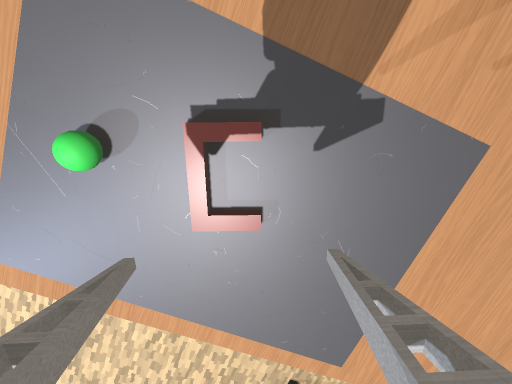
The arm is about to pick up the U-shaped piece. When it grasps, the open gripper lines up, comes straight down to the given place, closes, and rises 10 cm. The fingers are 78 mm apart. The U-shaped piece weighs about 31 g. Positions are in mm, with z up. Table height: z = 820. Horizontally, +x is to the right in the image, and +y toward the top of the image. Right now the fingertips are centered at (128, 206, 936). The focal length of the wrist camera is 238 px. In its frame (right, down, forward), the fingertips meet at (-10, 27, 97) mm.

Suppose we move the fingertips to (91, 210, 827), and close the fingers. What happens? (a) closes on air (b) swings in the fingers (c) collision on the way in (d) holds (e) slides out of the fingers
d

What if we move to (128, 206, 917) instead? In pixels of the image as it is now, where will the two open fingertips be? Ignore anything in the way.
(153, 240) and (314, 233)

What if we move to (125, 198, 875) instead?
(175, 220) and (293, 215)

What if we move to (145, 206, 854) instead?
(209, 199) and (314, 195)

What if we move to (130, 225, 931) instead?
(139, 213) and (331, 205)
